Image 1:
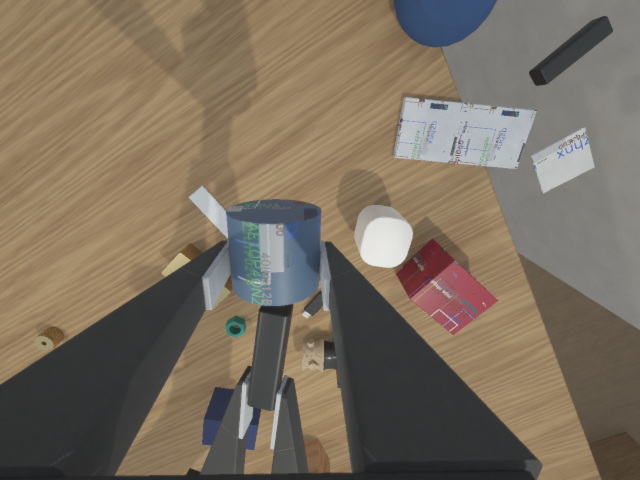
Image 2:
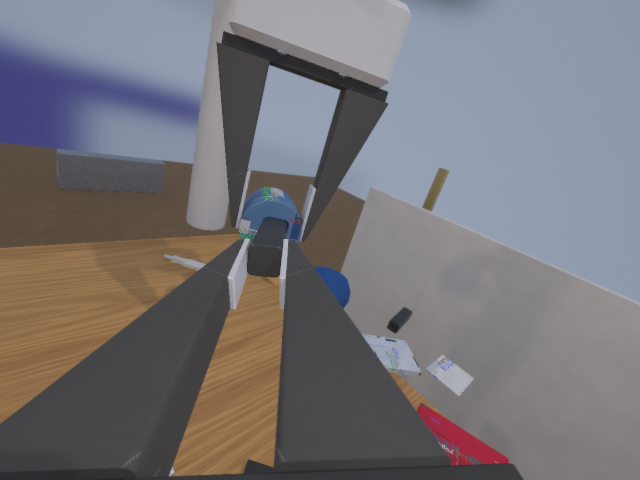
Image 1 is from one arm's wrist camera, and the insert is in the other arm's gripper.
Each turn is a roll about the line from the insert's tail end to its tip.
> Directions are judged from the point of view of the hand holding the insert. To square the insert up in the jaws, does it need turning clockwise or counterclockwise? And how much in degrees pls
6 degrees counterclockwise
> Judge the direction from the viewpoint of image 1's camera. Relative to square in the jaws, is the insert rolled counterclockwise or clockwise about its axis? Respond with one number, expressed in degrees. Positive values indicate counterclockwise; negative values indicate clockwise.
6
